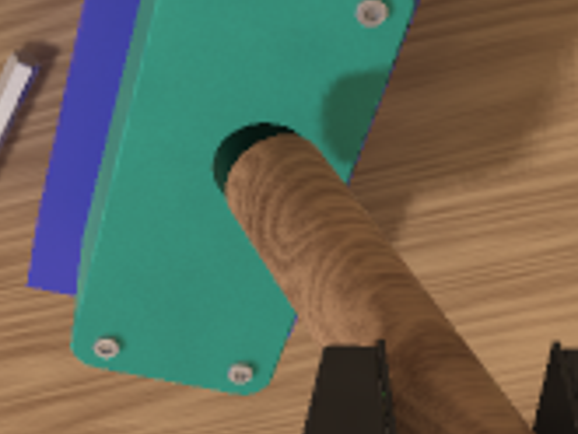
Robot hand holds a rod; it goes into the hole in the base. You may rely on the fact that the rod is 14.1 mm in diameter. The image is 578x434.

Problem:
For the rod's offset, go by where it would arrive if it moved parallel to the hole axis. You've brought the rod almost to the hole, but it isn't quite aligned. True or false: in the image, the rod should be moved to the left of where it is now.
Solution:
True

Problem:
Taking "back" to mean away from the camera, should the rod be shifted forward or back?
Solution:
back

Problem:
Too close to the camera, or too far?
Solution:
Too close.

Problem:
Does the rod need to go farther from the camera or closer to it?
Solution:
Farther from the camera, by 4.5 mm.

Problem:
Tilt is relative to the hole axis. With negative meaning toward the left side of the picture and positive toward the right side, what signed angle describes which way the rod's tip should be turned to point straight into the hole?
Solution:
+20°

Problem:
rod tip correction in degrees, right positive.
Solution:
20

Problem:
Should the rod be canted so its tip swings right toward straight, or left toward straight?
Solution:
Right
